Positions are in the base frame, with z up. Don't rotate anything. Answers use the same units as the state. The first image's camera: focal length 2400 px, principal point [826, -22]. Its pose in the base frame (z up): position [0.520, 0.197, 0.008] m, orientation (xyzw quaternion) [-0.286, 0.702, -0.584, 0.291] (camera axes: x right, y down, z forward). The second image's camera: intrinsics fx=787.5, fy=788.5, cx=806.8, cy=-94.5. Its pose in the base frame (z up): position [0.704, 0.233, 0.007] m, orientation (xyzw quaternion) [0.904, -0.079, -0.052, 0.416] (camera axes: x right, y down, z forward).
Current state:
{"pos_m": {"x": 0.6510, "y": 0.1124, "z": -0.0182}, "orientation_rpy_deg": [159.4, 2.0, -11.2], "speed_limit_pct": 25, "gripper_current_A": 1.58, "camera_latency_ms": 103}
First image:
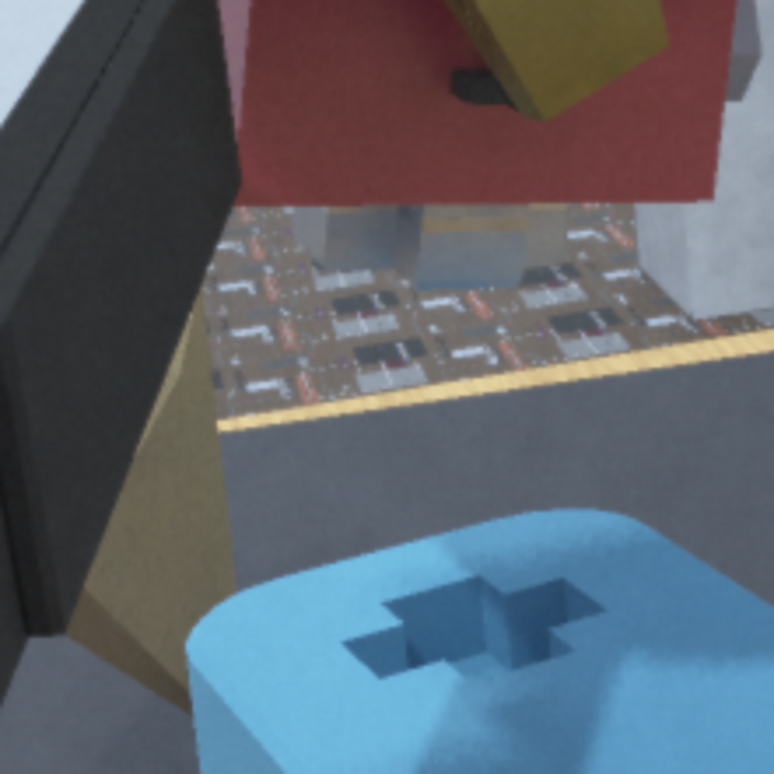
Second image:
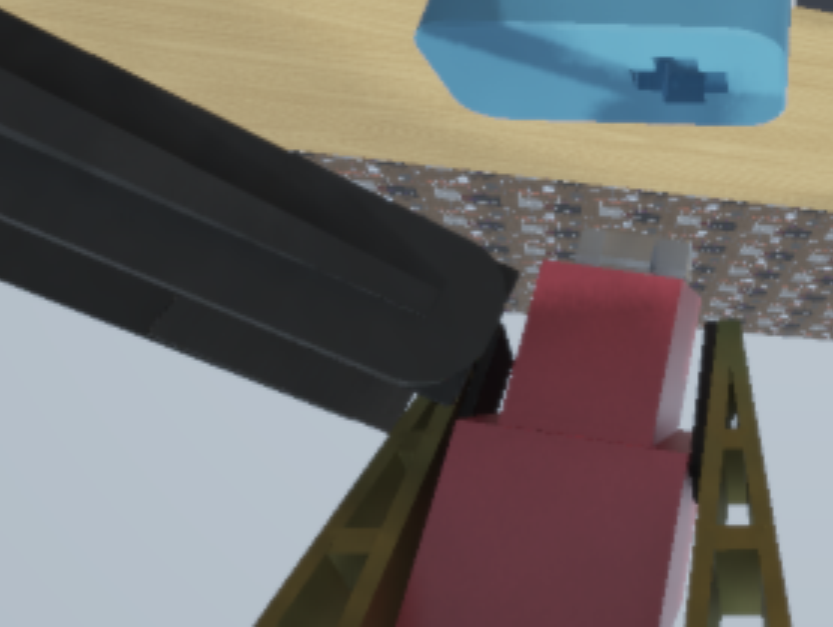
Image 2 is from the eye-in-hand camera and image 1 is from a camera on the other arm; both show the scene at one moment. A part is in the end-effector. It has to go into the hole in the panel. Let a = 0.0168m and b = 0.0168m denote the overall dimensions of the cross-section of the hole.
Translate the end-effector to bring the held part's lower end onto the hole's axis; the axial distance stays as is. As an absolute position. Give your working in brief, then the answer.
Now at {"x": 0.6510, "y": 0.1124, "z": -0.0182}
Move by {"x": 0.0019, "y": -0.0020, "z": 0.0000}
x: 0.6510 + 0.0019 = 0.6529
y: 0.1124 - 0.0020 = 0.1104
z: -0.0182 + 0.0000 = -0.0182
Answer: {"x": 0.6529, "y": 0.1104, "z": -0.0182}
